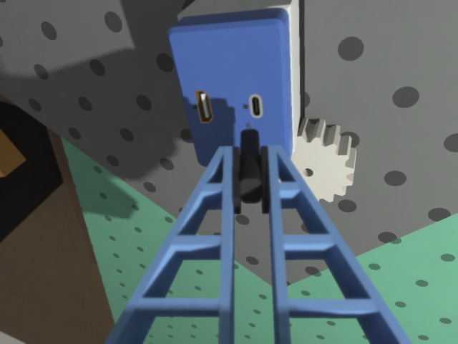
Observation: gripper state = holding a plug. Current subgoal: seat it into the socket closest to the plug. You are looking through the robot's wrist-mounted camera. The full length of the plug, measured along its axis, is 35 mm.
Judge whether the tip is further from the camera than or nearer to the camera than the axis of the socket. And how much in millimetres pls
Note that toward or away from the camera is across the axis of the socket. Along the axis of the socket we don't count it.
Further, 4.0 mm
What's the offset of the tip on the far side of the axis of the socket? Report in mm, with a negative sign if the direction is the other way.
4.0
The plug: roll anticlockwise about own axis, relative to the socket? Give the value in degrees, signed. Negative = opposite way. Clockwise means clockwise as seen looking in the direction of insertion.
-5
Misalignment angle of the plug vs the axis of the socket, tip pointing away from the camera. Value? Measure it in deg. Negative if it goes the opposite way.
4
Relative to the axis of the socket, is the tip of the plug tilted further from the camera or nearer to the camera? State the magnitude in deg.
Further, 4°
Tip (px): x=249, y=130
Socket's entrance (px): x=255, y=106
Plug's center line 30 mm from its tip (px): x=250, y=180
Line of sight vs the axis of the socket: 31°
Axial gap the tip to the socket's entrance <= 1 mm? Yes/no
No
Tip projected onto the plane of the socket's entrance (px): x=255, y=115
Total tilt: 12°
